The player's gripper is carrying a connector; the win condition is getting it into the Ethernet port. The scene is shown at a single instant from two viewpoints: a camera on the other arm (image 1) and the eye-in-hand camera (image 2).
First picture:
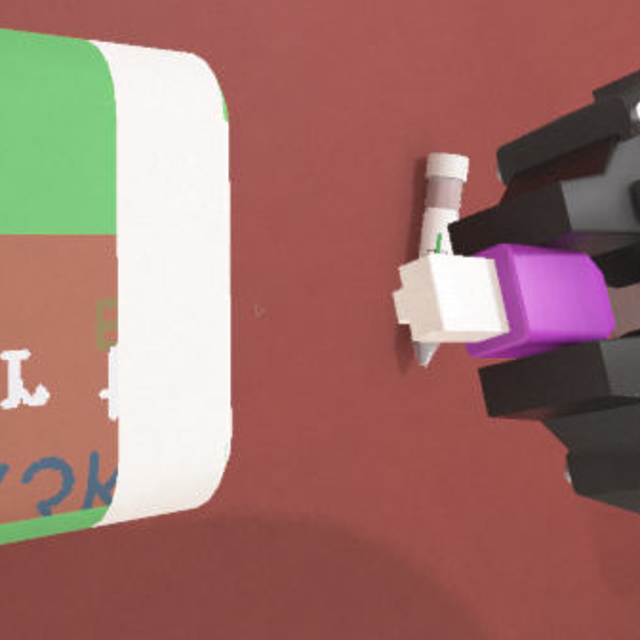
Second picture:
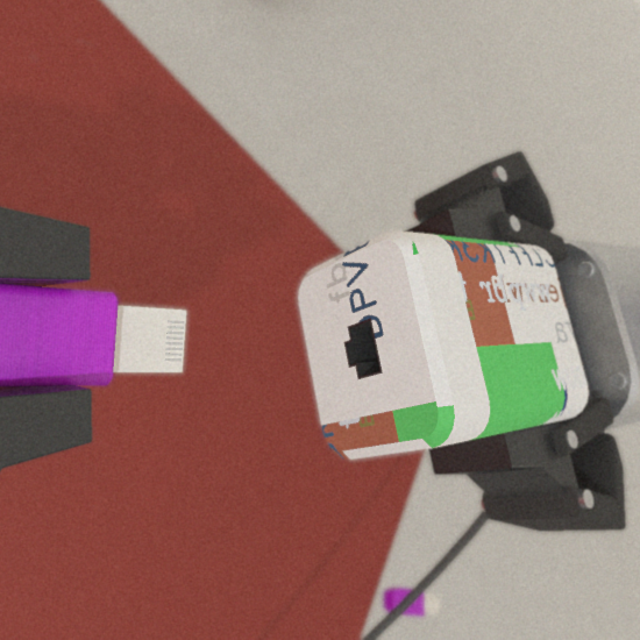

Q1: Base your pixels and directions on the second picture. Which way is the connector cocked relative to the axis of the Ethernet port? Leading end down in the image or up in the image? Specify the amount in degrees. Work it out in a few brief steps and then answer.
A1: Leading end at x=176, y=339
30 mm back along its center line: x=13, y=334
If it were straight, that would be at x=14, y=345
The difference has a component of 12.1 px up in the image
At about 6.17 px/mm, that's 12.1 / 6.17 = 2.0 mm
Its back end leans asin(2.0 / 30) = 4° that way, so its leading end points down in the image
=> down, 4°

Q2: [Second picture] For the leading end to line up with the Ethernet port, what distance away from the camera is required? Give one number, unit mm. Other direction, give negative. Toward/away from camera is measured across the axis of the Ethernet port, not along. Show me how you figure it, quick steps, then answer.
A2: The second picture: leading end at x=176, y=339, Ethernet port at x=364, y=349
The first picture: leading end at x=420, y=297, Ethernet port at x=144, y=276
Let g be the gap along the axis, d the offset away from the second picture's camera, and s the offset downward in the second picture
s ≈ -3.8 mm
In the second picture it looks 35.3 mm out along the axis: 0.69 g + 0.72 d + 0.01 s = 35.3
In the first picture it looks 40.5 mm out along the axis: 0.85 g - 0.52 d - 0.09 s = 40.5
Solving: g = 48.7 mm, d = 2.4 mm
=> -2.4

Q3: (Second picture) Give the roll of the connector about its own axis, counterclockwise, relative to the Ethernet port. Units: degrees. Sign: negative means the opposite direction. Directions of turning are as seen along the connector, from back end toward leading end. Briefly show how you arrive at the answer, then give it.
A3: Across its leading end, its midline runs from x=174, y=370 to x=178, y=309
Matched to the Ethernet port, that would run from x=179, y=369 to x=174, y=310
So it's rolled about 18° clockwise
=> -18

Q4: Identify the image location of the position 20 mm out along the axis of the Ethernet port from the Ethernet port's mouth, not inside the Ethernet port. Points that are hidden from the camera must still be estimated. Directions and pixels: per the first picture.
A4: x=275, y=273

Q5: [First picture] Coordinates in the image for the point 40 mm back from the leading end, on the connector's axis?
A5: x=581, y=305

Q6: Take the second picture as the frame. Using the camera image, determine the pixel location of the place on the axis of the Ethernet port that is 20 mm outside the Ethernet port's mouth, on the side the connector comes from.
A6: x=299, y=352

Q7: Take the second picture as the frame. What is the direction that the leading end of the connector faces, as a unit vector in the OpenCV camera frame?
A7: [0.79, 0.06, 0.61]

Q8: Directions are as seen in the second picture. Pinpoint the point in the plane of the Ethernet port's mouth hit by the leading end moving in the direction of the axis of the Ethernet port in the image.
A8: x=356, y=333

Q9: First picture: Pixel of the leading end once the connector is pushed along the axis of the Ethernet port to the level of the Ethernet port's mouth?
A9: x=138, y=311
